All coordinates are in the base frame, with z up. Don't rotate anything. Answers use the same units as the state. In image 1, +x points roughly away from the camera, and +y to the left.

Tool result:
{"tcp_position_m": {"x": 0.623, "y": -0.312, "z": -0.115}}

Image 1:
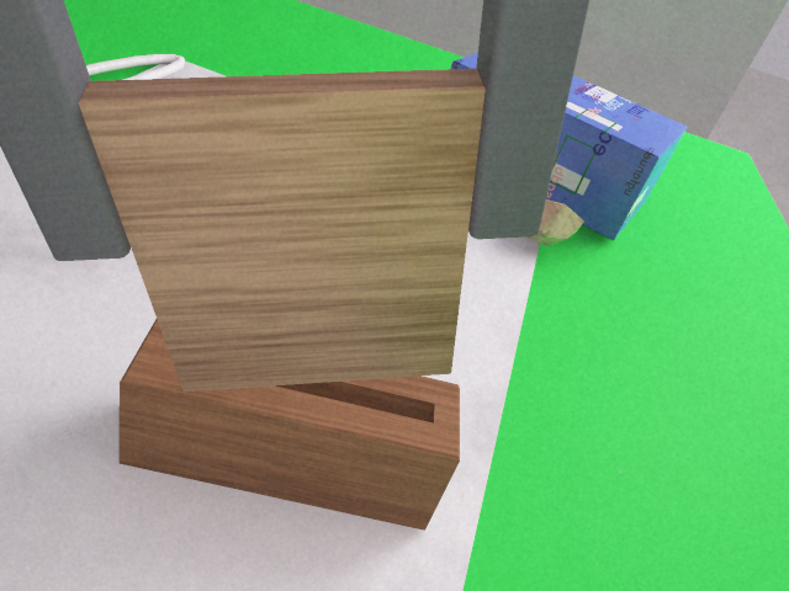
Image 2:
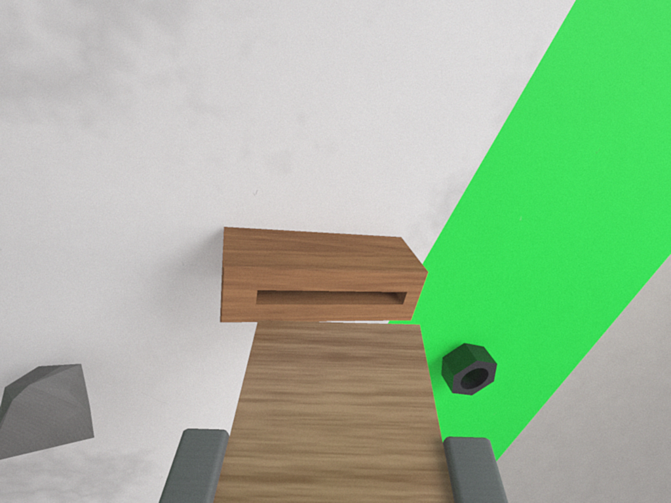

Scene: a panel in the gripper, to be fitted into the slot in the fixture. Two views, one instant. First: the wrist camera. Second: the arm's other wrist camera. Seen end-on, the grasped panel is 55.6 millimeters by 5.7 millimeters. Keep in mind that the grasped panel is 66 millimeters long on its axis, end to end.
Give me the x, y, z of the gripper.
{"x": 0.623, "y": -0.312, "z": -0.115}

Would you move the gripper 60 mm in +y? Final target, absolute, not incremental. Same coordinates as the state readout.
{"x": 0.623, "y": -0.252, "z": -0.115}

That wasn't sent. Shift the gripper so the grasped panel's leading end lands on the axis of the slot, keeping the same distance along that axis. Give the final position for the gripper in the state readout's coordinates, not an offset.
{"x": 0.628, "y": -0.312, "z": -0.115}
